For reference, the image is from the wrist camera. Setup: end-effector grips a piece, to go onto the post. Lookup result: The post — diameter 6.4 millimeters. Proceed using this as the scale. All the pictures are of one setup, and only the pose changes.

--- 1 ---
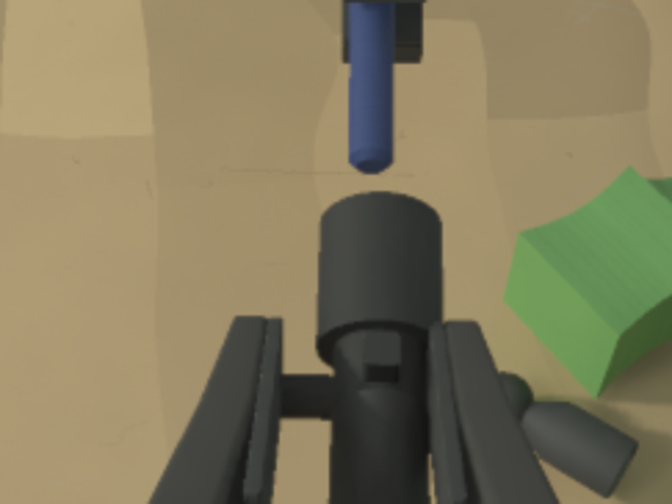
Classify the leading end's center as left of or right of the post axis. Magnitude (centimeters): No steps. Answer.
0.13 cm right

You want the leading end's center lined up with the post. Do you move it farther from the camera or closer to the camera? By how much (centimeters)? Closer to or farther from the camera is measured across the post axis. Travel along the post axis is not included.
0.09 cm closer

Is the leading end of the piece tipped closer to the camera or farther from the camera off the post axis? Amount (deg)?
3.1 degrees farther

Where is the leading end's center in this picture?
(380, 223)

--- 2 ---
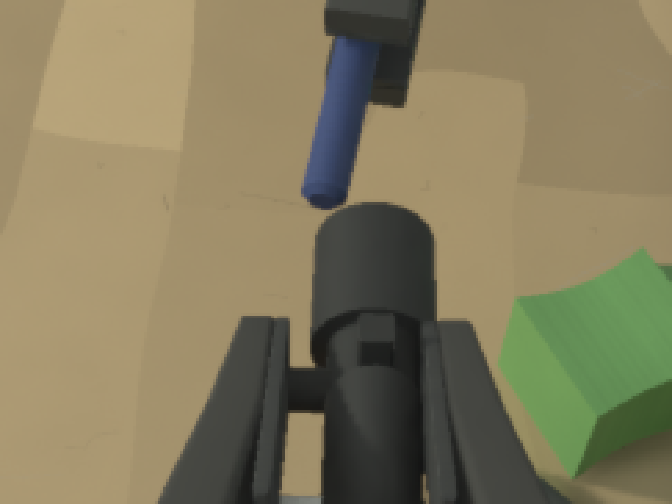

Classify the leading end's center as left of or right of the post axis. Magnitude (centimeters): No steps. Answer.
0.81 cm right

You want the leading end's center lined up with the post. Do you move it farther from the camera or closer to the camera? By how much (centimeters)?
0.38 cm closer

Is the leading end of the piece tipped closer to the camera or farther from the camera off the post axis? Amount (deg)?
14.4 degrees farther

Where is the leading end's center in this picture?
(374, 242)

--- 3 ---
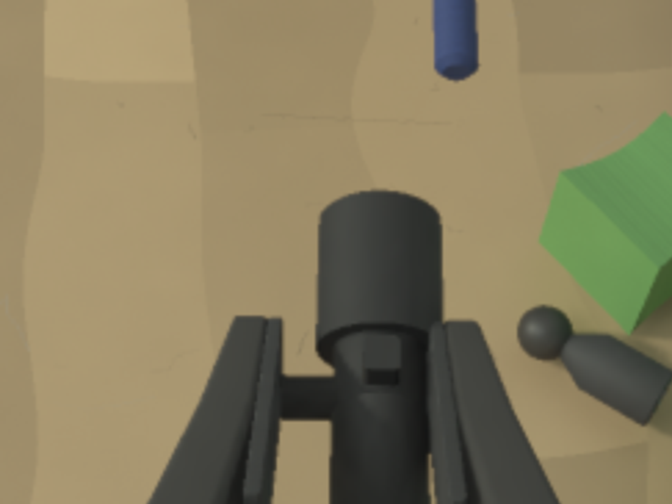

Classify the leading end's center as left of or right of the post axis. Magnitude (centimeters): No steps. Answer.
1.09 cm left

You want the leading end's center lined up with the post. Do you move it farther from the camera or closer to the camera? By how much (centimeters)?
0.18 cm farther

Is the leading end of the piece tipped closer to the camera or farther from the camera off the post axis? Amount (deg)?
0.0 degrees

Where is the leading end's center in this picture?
(380, 220)

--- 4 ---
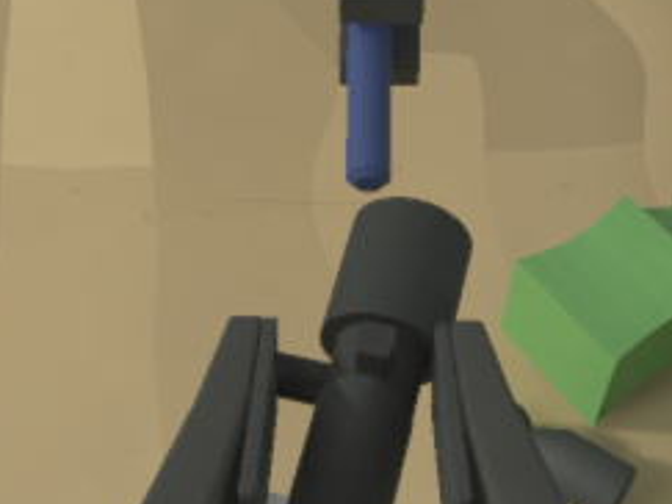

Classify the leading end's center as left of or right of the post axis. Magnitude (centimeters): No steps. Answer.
0.60 cm right

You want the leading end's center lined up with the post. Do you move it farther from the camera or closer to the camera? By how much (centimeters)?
0.03 cm farther

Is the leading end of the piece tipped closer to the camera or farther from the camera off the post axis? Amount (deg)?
6.5 degrees farther

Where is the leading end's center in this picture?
(412, 234)

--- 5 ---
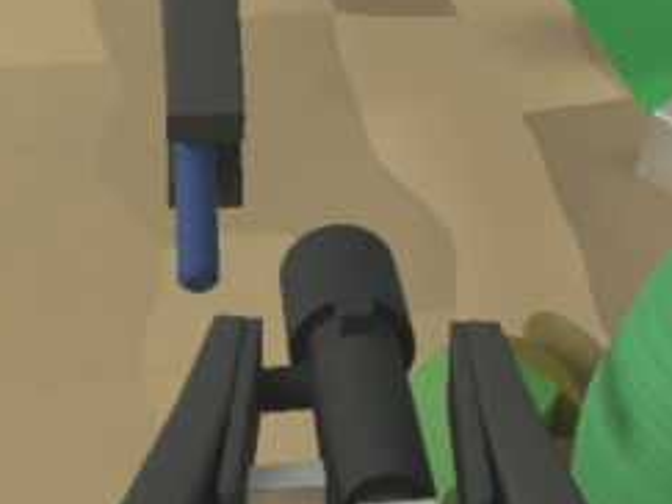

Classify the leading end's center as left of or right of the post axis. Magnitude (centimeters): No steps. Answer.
1.99 cm right

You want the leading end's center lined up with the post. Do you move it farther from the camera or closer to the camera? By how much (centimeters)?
0.70 cm farther

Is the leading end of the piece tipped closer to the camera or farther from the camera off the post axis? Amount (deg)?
18.1 degrees farther

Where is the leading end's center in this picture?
(337, 274)

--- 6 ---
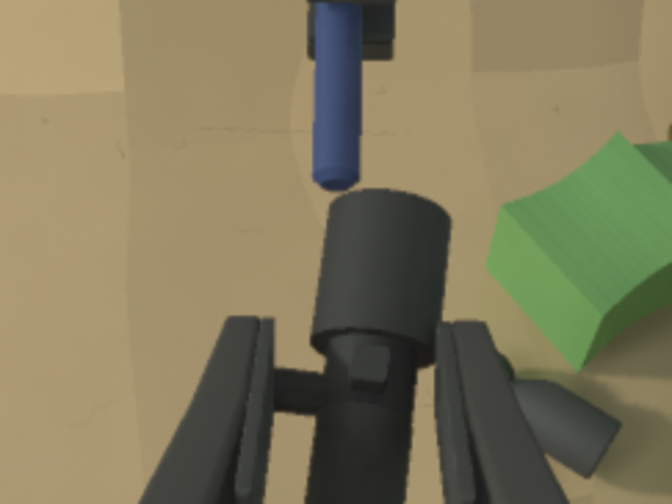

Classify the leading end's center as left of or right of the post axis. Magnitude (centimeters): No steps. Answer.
0.71 cm right

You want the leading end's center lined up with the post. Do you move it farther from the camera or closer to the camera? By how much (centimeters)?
0.65 cm closer

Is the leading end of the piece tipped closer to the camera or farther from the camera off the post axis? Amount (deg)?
0.3 degrees closer

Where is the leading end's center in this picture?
(390, 214)

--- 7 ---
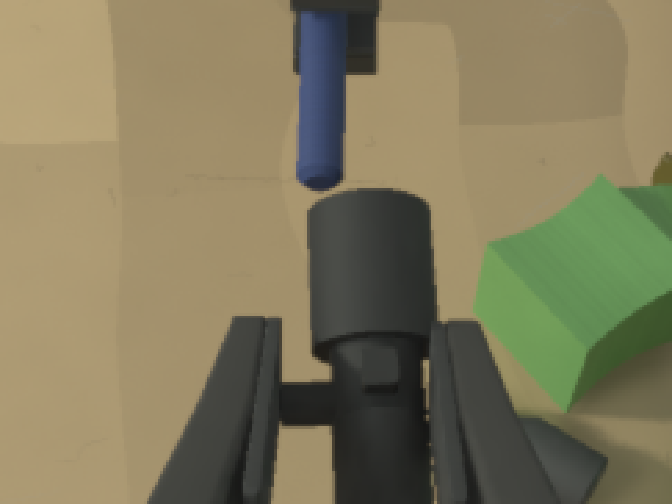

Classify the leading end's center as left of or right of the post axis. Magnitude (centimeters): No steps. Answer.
0.65 cm right

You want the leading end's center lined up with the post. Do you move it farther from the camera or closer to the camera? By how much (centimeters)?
0.21 cm closer

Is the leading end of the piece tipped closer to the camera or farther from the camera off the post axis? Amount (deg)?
7.0 degrees closer

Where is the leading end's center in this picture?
(368, 211)

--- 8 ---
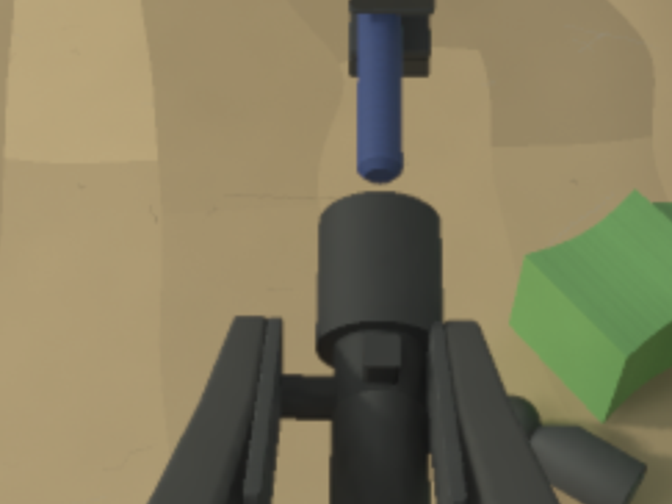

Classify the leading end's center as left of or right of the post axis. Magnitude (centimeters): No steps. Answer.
0.00 cm

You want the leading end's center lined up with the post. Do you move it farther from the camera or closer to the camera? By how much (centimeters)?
0.00 cm

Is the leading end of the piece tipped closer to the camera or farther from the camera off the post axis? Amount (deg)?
0.0 degrees

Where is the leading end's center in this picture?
(379, 222)
